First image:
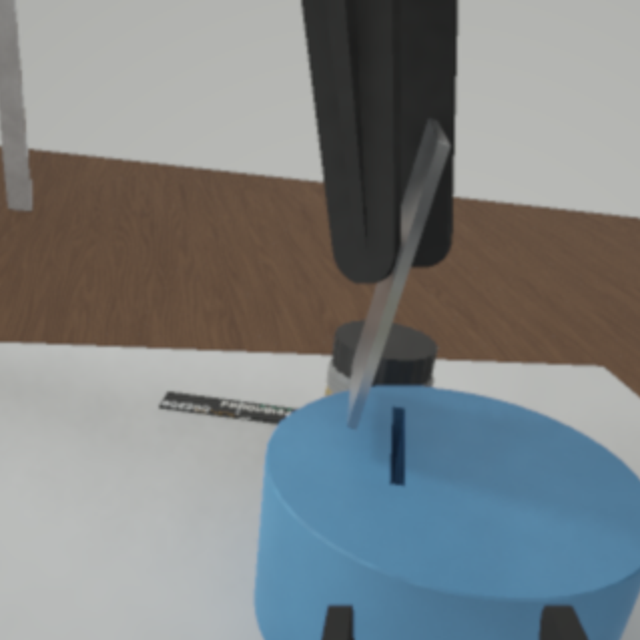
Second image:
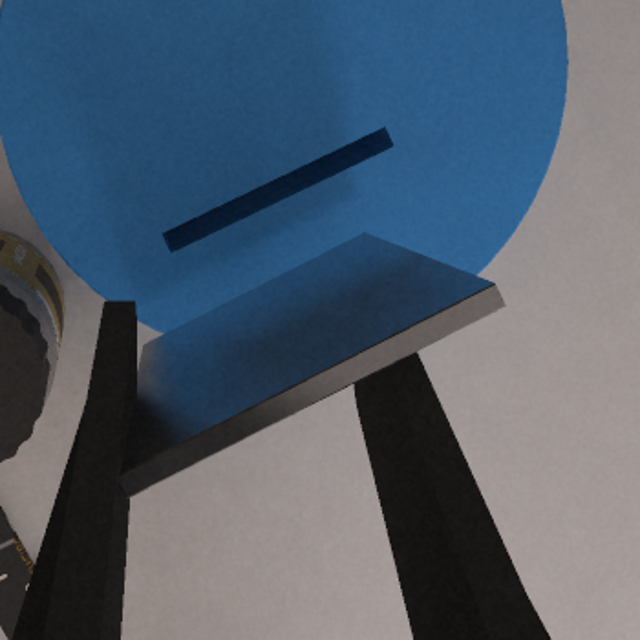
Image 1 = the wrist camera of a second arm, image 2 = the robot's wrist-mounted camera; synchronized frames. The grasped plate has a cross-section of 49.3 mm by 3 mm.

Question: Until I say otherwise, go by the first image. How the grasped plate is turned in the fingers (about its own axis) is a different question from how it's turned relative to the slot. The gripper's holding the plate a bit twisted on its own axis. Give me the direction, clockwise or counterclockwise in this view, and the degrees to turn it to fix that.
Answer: Clockwise, 26.9°
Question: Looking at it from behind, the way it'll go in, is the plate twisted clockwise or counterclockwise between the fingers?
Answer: counterclockwise
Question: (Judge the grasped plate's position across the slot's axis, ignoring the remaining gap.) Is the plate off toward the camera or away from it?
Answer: away
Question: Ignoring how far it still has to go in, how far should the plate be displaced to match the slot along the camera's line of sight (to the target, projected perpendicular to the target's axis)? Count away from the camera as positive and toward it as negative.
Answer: -12.6 mm
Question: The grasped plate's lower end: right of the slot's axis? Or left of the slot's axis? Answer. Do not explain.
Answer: Left
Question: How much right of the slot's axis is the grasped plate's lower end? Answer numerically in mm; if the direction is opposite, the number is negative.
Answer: -16.0
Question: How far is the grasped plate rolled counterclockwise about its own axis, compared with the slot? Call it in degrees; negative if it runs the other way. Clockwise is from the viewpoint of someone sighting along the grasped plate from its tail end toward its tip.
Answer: 1.3
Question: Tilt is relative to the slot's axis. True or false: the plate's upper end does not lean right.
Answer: false
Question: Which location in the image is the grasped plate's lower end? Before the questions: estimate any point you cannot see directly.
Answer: (354, 393)
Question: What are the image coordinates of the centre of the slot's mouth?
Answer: (398, 442)
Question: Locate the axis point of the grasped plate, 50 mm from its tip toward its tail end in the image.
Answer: (403, 240)
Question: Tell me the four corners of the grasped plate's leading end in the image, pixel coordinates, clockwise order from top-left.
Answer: (352, 362), (361, 364), (356, 430), (346, 427)
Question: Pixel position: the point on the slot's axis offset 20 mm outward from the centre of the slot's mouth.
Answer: (409, 383)
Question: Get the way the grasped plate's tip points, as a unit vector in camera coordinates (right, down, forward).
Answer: [-0.31, 0.82, 0.49]
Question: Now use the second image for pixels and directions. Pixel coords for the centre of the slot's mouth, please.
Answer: (278, 189)
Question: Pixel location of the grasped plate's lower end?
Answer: (257, 295)
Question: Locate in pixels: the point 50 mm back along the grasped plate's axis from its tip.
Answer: (283, 342)
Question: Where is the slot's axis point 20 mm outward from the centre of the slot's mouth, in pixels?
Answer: (296, 208)
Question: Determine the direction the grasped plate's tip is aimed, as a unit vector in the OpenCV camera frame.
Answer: [0.00, 0.02, 1.00]
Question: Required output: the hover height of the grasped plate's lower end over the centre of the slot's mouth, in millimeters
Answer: 8.3 mm
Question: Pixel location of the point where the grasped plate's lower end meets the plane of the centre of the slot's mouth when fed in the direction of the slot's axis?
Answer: (251, 284)
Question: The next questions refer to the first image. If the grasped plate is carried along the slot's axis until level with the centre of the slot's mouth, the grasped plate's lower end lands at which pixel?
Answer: (351, 416)
